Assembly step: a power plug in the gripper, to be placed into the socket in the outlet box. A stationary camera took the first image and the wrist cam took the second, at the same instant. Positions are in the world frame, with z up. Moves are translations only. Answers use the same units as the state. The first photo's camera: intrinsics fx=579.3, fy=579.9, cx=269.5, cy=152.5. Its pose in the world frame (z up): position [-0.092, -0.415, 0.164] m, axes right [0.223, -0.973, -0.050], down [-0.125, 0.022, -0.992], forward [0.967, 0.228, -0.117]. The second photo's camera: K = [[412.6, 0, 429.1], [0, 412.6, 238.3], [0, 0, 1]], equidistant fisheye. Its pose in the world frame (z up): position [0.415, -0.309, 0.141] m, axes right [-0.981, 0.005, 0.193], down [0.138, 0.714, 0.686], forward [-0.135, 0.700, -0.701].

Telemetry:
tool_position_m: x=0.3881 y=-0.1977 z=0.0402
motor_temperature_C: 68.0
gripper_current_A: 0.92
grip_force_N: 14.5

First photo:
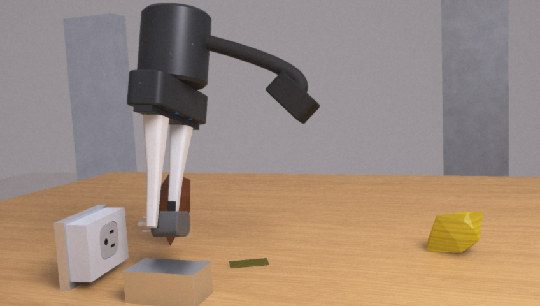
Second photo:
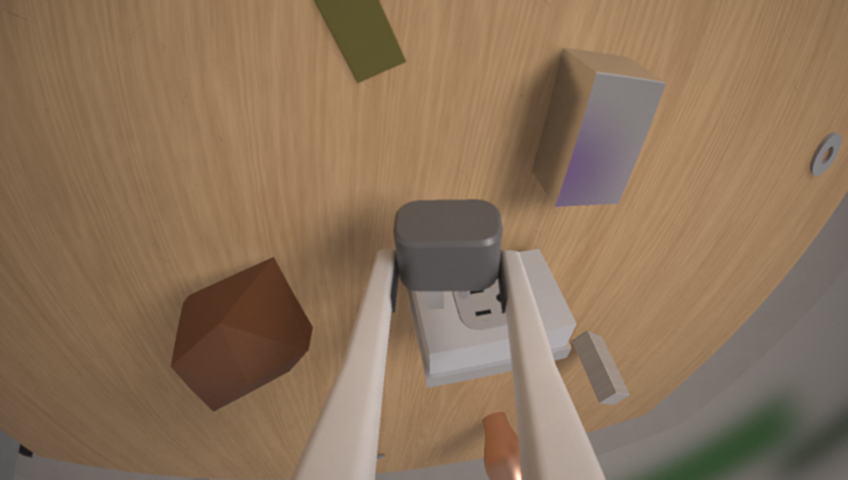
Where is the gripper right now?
x=0.3881 y=-0.1977 z=0.0402

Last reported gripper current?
0.92 A
